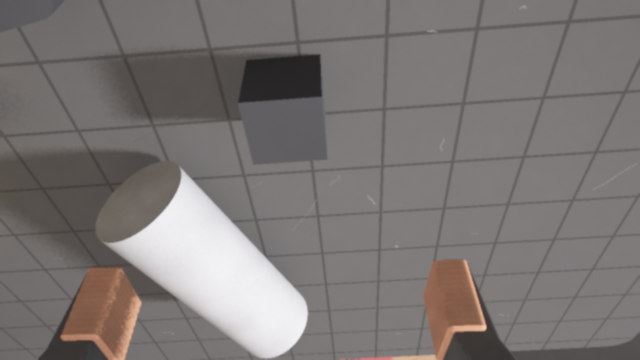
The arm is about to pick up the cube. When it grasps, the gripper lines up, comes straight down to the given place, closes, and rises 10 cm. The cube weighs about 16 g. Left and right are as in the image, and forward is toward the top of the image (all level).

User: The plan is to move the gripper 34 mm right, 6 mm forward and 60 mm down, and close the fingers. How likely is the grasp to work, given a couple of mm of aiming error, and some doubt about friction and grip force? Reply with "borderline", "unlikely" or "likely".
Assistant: unlikely

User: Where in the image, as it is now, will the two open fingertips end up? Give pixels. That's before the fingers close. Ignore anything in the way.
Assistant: (276, 121) and (494, 117)

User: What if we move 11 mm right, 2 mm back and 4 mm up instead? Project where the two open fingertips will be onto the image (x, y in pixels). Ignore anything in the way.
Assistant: (176, 303) and (472, 296)

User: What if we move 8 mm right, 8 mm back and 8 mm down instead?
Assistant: (177, 275) and (443, 269)
